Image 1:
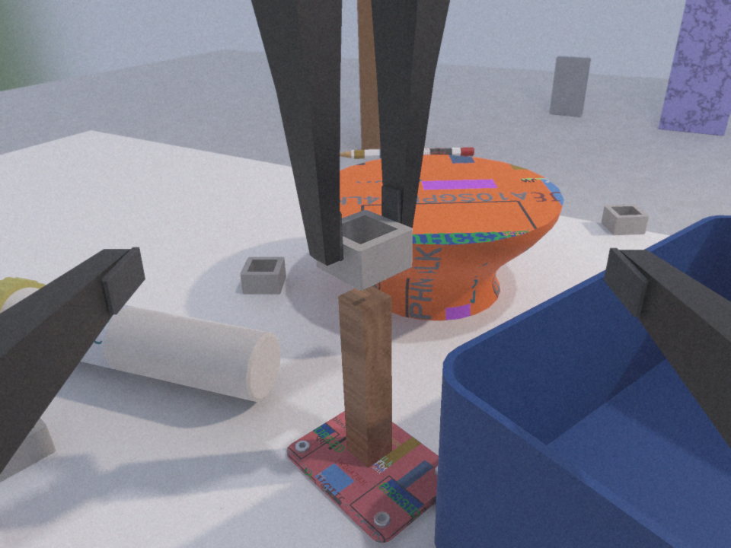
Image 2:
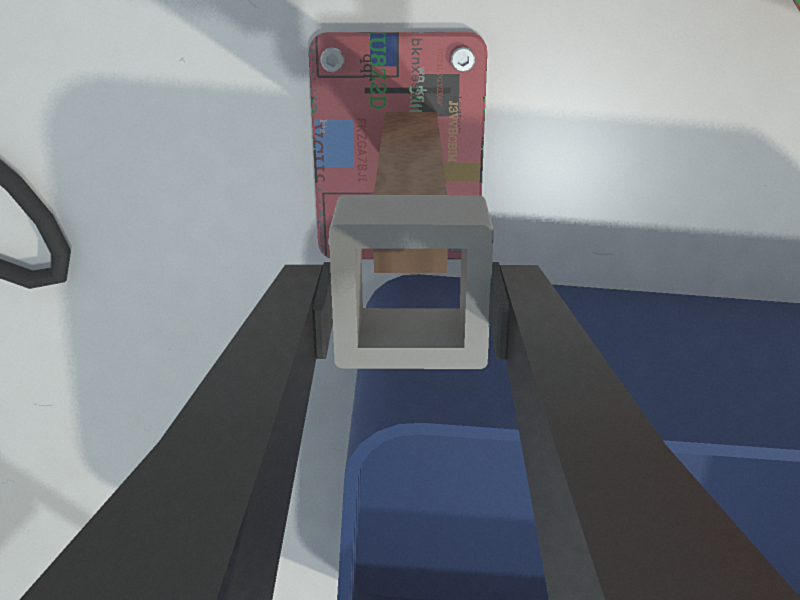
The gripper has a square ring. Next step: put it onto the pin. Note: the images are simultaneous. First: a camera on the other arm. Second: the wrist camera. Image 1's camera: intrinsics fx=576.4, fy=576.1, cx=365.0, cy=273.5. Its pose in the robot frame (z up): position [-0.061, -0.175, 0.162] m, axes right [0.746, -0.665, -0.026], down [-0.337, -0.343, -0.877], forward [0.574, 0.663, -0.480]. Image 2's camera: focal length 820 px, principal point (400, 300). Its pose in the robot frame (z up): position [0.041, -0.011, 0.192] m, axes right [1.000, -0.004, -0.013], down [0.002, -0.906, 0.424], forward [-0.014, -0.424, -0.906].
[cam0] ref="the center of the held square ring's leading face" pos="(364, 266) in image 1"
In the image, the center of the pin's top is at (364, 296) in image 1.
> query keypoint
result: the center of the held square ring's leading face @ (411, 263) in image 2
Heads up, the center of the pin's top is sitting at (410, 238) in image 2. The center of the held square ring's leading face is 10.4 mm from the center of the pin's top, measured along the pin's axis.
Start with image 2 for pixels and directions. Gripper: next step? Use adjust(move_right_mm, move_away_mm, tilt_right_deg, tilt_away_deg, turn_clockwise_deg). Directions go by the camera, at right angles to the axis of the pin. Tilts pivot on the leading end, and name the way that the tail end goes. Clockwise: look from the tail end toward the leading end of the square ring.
adjust(-0.2, 0.0, 0, 0, 0)
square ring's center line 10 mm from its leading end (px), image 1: (363, 237)
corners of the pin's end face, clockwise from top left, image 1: (338, 296), (366, 283), (391, 296), (363, 310)
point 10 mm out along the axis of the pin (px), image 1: (363, 268)
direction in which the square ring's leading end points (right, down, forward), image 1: [0.03, 0.88, 0.48]
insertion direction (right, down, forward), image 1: [0.03, 0.88, 0.48]
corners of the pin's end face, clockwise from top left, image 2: (372, 203), (448, 203), (446, 273), (373, 272)
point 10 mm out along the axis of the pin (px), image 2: (410, 262)
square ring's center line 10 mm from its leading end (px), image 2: (411, 291)
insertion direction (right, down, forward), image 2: [0.01, -0.42, 0.91]
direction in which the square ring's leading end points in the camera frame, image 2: [0.02, -0.42, 0.91]
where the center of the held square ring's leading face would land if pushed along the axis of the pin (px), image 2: (411, 238)
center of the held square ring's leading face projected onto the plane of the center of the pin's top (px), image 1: (365, 296)
